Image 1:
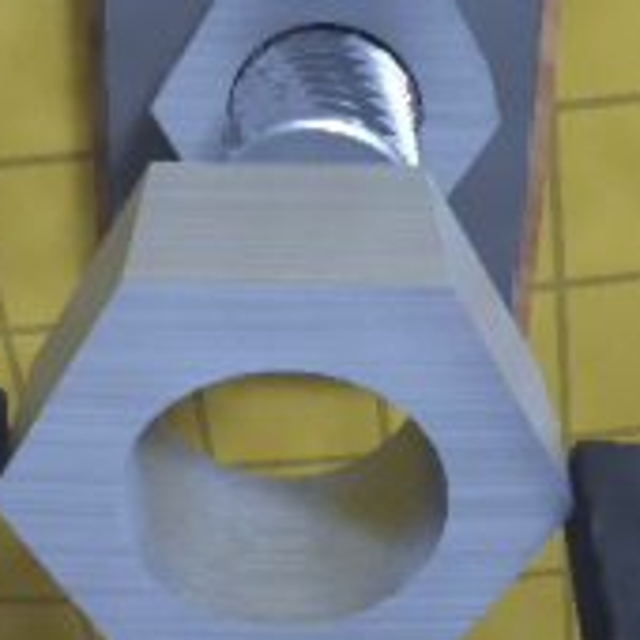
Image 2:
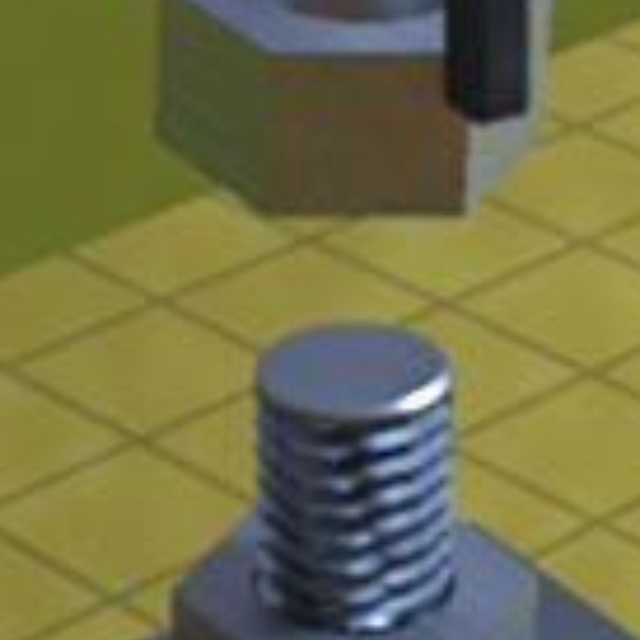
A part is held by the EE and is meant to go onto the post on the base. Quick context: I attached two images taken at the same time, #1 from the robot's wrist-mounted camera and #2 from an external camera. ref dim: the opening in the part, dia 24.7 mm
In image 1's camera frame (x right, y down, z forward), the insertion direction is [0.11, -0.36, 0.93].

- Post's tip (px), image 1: (315, 222)
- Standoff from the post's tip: 28.1 mm
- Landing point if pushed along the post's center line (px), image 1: (302, 218)
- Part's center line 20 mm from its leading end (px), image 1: (282, 505)
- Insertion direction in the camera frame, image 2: [0.00, 0.88, 0.47]
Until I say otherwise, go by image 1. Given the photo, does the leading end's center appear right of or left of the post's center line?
Left
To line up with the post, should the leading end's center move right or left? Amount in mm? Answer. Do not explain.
Right, 1.3 mm
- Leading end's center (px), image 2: (348, 140)
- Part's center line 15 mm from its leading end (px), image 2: (354, 20)
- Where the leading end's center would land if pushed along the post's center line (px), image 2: (349, 358)
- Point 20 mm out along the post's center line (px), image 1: (305, 320)
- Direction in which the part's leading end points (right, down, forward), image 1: [0.06, -0.34, 0.94]
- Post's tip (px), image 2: (353, 364)
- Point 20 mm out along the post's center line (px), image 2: (352, 209)
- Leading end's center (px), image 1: (285, 363)
